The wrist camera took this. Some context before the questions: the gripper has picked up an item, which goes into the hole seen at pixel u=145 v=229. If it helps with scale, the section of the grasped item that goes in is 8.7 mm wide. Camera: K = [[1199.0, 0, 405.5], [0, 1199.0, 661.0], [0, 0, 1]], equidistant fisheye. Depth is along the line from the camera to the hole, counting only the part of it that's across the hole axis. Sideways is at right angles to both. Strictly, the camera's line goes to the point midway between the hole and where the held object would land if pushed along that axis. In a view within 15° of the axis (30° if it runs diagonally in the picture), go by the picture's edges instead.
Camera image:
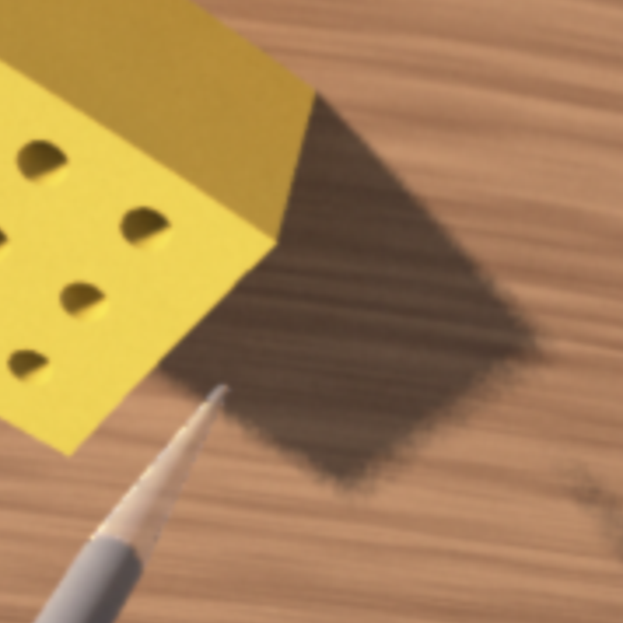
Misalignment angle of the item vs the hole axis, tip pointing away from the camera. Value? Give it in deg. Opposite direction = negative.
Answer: 9

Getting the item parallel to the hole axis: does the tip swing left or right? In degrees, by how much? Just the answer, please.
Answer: 12° left

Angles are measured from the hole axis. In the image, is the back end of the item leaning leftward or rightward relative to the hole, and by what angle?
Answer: Leftward, 12°

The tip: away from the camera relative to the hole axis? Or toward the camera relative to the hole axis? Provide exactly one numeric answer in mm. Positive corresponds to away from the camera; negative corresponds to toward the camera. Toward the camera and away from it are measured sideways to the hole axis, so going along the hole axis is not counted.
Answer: 15.0

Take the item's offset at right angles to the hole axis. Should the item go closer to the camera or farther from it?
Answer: Closer

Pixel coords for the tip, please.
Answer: (223,388)

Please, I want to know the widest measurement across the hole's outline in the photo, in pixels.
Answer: 54

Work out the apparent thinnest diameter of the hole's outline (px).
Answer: 42

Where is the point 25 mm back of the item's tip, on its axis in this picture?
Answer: (171,469)

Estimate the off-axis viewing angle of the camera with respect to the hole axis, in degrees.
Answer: 38

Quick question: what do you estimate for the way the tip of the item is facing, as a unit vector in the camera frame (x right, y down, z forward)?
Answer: [0.20, -0.66, 0.73]

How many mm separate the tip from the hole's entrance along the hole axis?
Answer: 16.4 mm

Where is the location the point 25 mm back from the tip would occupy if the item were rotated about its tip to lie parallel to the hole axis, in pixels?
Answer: (197,498)

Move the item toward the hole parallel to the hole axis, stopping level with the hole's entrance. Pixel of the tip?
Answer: (239,326)
